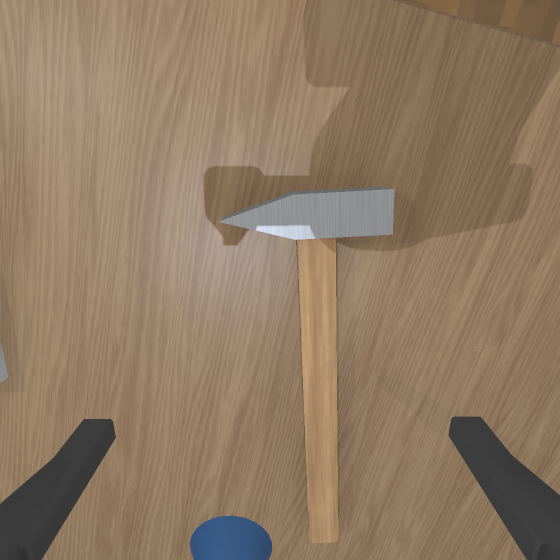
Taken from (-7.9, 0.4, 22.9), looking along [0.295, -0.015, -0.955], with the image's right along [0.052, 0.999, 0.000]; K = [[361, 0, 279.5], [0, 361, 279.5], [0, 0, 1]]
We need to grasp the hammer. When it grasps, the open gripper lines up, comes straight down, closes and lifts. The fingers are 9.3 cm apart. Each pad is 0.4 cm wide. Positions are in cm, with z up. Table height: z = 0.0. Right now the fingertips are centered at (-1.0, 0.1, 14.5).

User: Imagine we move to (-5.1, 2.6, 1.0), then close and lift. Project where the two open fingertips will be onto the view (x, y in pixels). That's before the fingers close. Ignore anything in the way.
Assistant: (240, 214) and (395, 213)

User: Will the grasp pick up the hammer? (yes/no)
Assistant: no

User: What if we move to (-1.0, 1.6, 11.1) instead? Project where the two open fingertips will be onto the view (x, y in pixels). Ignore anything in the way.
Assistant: (196, 363) and (449, 361)

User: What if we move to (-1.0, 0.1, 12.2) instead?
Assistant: (145, 381) and (418, 379)

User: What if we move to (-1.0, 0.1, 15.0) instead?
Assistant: (107, 442) and (457, 440)

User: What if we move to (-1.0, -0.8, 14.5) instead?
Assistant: (82, 429) and (415, 427)

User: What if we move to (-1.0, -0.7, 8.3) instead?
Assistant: (158, 332) and (368, 331)

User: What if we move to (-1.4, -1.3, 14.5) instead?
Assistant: (63, 417) and (400, 414)
